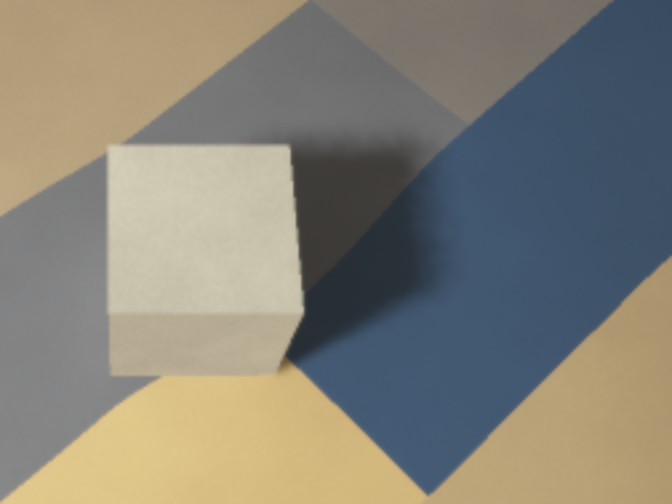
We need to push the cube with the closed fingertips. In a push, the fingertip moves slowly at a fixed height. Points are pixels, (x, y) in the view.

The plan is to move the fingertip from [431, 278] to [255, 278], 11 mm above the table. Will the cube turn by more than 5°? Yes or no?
No

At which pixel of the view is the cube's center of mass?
[195, 266]
